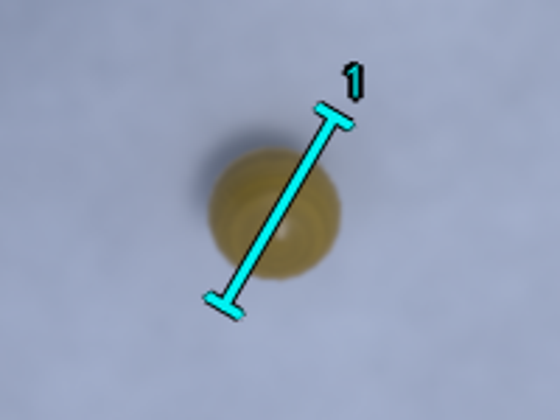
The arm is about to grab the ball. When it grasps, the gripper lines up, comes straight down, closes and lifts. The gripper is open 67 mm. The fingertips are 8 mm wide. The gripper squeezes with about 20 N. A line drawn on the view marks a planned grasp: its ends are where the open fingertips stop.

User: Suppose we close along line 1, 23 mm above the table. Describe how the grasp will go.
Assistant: It's held firmly, and lifts cleanly.
